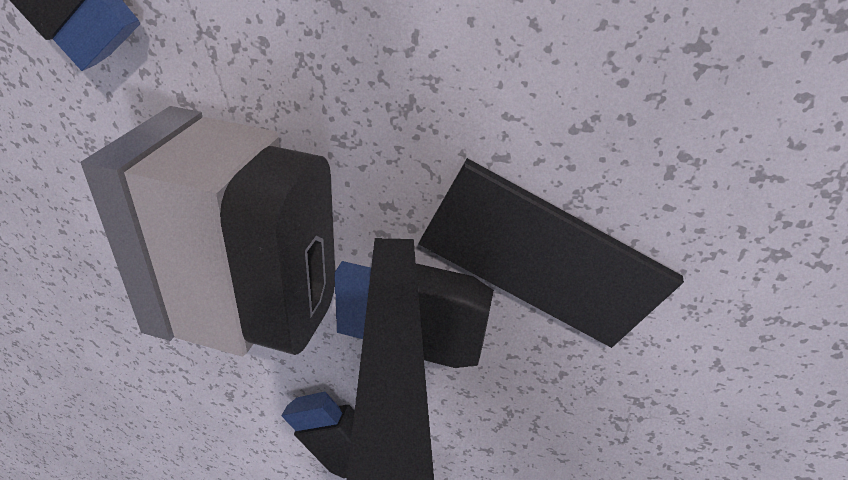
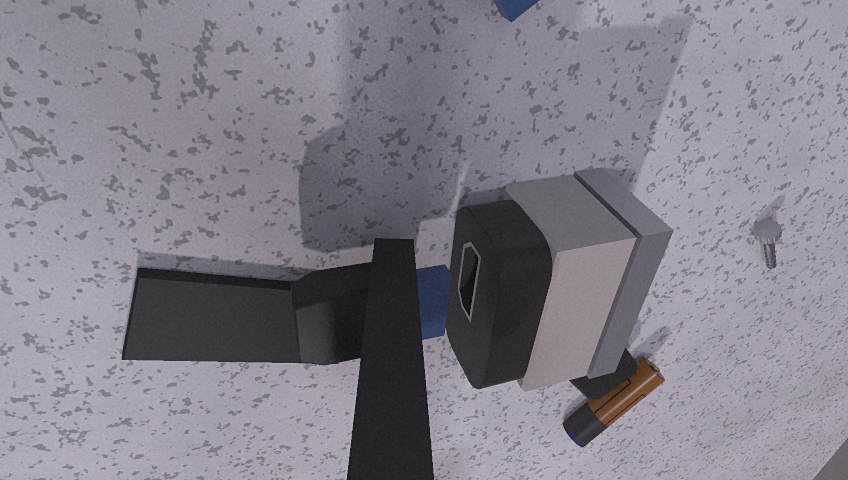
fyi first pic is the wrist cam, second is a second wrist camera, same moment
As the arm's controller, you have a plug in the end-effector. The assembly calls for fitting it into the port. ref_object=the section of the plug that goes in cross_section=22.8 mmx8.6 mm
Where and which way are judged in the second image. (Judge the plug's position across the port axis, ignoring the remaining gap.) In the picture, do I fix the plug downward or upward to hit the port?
Fix it upward in the picture.
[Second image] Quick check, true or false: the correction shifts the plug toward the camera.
False
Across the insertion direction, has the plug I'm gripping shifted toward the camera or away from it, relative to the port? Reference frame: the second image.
It has shifted toward the camera.
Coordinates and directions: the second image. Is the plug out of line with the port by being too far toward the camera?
Yes
